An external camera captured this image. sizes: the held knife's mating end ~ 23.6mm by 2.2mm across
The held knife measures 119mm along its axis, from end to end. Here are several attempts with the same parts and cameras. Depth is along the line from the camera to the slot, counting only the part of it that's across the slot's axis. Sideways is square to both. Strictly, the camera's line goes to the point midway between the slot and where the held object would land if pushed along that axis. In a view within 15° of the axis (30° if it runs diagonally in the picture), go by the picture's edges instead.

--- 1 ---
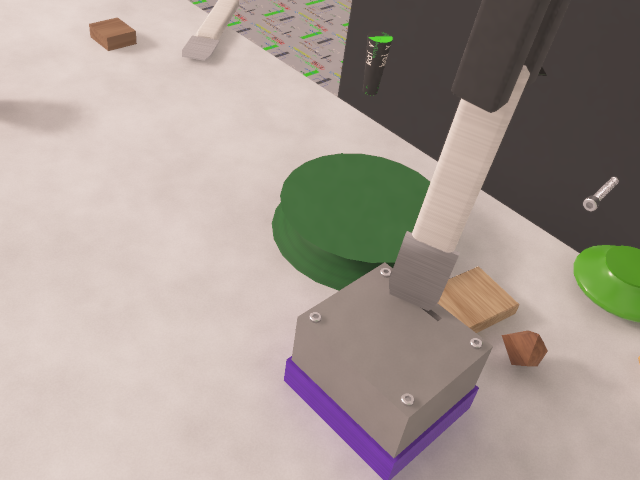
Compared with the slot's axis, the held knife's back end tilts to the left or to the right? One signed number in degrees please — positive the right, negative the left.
3
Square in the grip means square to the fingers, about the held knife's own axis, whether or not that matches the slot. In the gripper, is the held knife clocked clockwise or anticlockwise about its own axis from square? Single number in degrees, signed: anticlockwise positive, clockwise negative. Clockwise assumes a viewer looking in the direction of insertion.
14
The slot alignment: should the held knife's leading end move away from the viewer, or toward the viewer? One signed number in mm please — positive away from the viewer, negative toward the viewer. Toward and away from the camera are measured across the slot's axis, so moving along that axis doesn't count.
3
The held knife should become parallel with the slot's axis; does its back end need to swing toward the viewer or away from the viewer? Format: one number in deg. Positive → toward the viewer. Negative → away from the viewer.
2

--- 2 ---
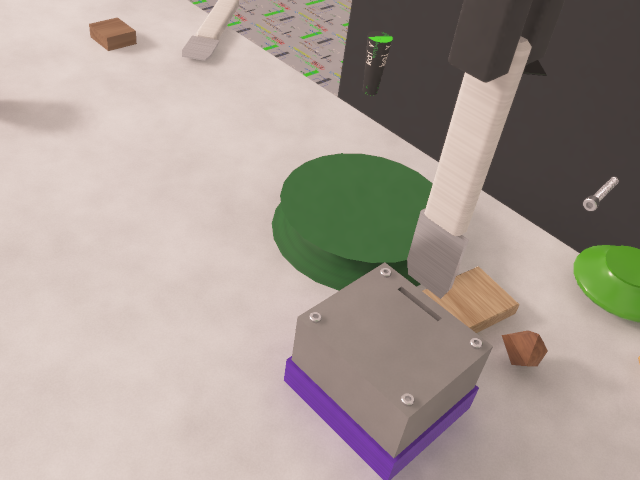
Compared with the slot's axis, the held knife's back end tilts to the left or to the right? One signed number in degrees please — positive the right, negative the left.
0
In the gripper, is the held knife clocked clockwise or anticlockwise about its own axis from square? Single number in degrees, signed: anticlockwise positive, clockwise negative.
0
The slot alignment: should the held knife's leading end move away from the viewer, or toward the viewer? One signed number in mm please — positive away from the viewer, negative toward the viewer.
0
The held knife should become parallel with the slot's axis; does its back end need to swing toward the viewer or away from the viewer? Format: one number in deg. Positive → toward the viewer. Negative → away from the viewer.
0

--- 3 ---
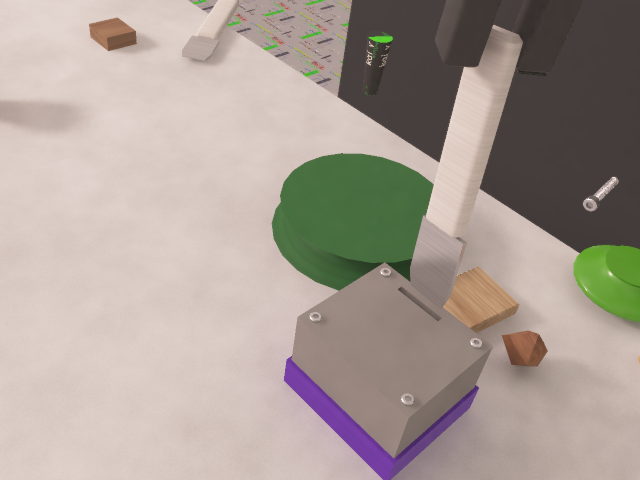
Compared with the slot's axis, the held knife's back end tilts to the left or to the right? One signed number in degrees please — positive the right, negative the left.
-2
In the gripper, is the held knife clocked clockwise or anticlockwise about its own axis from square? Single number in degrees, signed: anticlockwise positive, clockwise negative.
30
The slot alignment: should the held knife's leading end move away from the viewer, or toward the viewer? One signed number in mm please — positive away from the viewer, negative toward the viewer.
1
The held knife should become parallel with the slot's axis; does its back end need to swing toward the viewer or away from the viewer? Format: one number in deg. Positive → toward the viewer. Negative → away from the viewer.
9

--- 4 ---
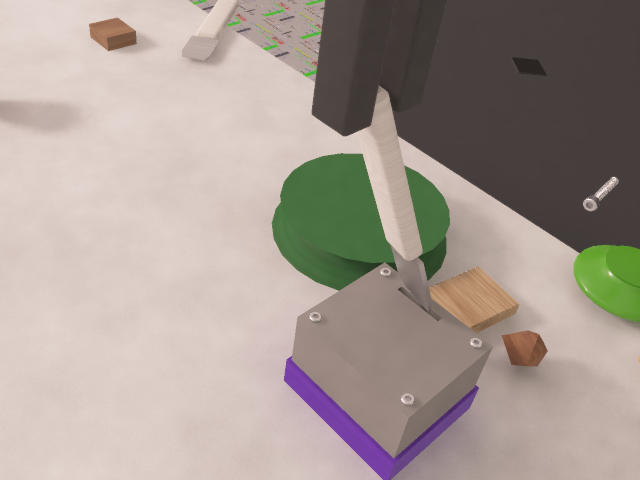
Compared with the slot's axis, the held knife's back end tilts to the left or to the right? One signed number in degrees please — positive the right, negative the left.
-18
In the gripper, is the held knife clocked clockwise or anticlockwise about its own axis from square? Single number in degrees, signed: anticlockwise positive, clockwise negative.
-16
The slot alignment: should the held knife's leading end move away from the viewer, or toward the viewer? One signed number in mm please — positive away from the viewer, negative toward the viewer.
-1
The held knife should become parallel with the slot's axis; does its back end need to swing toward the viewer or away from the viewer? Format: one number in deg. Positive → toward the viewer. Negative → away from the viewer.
-13

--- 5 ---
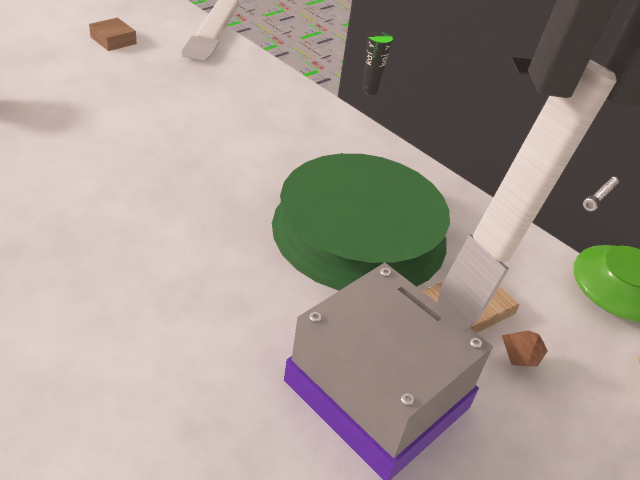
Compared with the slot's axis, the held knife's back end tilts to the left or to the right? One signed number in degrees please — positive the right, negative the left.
8
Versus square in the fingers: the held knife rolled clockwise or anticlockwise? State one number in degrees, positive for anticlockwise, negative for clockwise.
27
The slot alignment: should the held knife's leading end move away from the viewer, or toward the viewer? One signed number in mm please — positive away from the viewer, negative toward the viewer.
5
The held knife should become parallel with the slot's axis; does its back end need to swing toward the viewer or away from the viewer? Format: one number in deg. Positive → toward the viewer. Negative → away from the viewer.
16

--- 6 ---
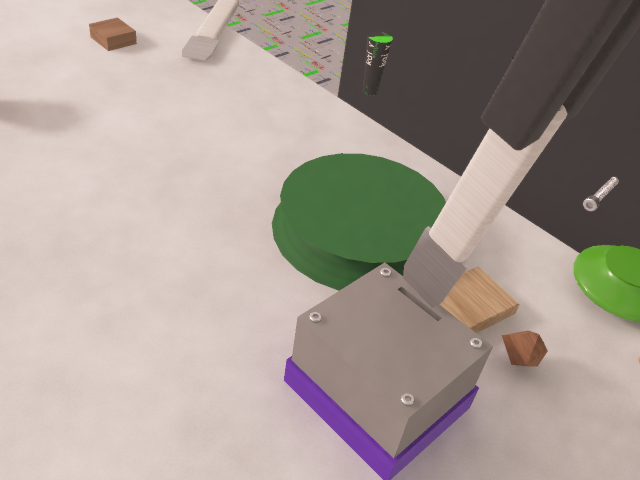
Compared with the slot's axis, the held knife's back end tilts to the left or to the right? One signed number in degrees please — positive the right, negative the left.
9
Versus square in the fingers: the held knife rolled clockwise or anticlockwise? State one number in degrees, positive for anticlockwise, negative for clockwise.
0
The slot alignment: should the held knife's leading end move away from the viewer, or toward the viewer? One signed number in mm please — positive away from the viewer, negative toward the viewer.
-2
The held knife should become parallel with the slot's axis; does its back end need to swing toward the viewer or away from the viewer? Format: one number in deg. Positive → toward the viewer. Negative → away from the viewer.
-9
